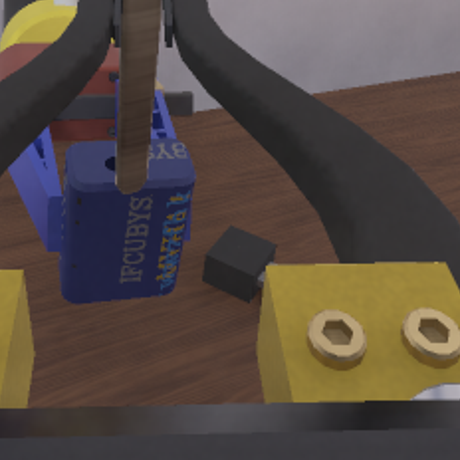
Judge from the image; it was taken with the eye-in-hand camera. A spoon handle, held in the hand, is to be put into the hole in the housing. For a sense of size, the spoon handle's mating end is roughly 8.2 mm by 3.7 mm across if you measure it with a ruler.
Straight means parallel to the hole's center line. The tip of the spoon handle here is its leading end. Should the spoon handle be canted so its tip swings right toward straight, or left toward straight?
Left

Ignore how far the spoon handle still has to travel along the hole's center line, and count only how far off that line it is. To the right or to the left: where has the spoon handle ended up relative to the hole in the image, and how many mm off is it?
To the right, 3 mm

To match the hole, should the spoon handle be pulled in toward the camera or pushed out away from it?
Pushed out

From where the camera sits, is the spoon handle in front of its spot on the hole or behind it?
in front

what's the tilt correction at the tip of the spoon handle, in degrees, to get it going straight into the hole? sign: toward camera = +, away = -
+14°

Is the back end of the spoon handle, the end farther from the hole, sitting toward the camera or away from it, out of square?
Toward the camera

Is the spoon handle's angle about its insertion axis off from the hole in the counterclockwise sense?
Yes.

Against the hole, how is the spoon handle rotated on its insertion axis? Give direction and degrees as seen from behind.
Anticlockwise 10°

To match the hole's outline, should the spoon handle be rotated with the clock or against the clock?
with
